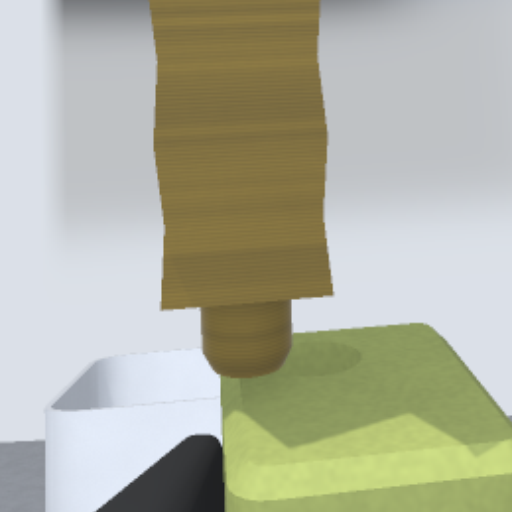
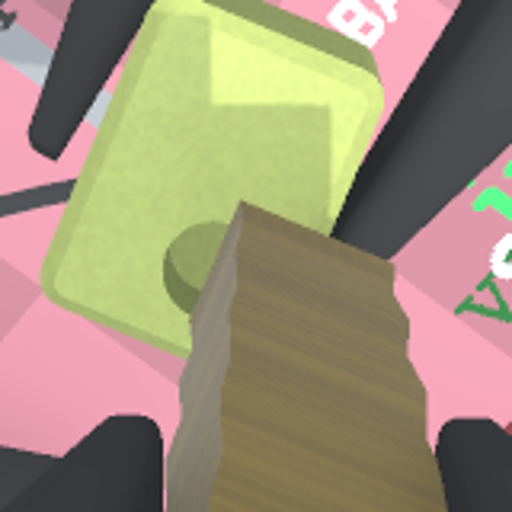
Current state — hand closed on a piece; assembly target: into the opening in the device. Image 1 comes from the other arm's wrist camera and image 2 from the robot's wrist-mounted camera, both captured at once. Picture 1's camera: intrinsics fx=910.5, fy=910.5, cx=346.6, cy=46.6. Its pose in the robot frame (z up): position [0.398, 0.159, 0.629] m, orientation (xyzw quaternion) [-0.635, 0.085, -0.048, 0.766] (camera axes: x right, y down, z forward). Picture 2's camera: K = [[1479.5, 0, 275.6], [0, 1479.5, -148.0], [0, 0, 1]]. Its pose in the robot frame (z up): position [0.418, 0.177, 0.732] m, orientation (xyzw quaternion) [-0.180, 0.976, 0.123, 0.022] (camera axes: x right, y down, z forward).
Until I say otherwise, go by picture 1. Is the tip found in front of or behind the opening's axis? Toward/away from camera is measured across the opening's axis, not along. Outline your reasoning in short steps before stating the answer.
Picture 1: tip at (248,363), opening at (313,358)
Picture 2: tip at (291,265), opening at (212,271)
Let g be the gap along the axis, d the offset away from picture 1's camera, and s the offset to the right in picture 1
s ≈ -5.7 mm
In picture 1 it looks -0.2 mm out along the axis: 0.94 g + 0.34 d + 0.01 s = -0.2
In picture 2 it looks -1.6 mm out along the axis: 0.32 g + 0.9 d - 0.28 s = -1.6
Solving: g = 1.3 mm, d = -4.0 mm
=> in front
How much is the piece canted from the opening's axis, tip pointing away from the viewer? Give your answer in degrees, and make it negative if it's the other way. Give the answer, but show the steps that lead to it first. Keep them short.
If it were straight, the piece would be seen about 70° from end-on
It's seen about 69° from end-on
Its rear end leans 70 - 69 = 1° toward the viewer, so its tip points away from the viewer
=> 1
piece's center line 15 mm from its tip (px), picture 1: (241,189)
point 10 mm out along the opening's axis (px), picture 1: (309,247)
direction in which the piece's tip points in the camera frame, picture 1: [0.04, 1.00, 0.04]
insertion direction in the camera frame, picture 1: [0.03, 1.00, 0.02]
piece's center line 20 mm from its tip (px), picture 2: (293,352)
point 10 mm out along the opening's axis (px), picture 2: (205,312)
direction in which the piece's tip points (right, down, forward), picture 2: [0.00, -0.03, 1.00]
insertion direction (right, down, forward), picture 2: [0.02, -0.05, 1.00]
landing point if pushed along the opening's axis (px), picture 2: (291,260)
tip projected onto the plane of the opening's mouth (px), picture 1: (248,378)
